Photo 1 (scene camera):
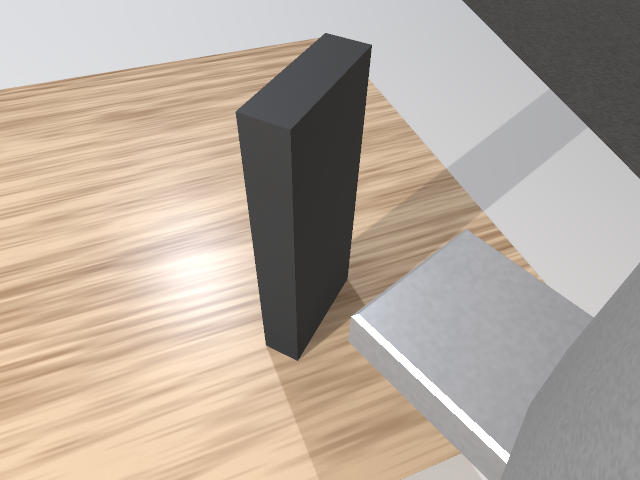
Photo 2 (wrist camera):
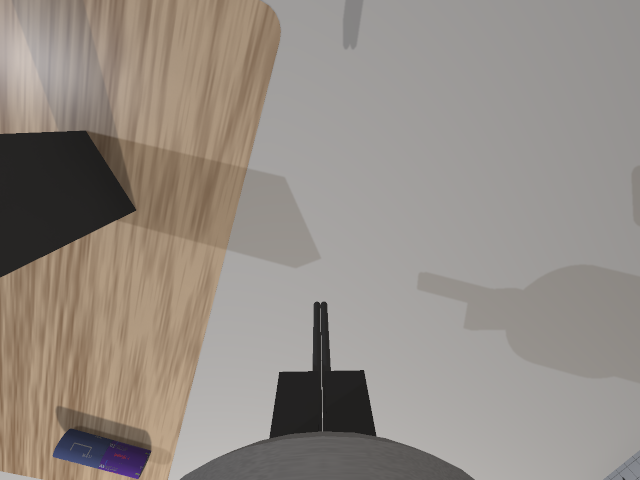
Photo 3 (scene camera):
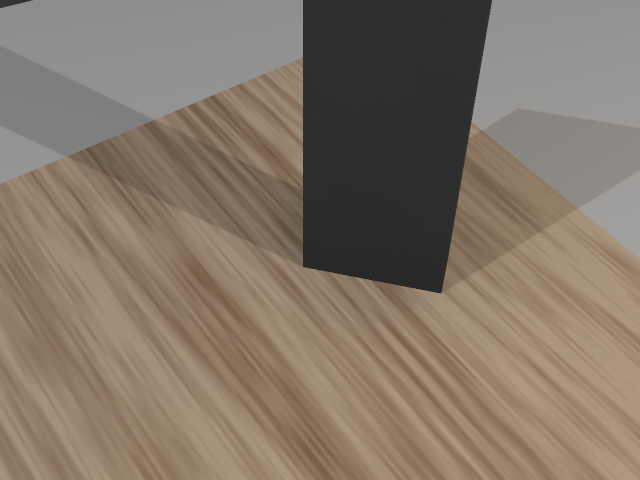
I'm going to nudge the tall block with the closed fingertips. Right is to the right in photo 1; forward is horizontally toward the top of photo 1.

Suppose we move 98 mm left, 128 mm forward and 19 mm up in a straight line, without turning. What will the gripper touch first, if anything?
Nothing
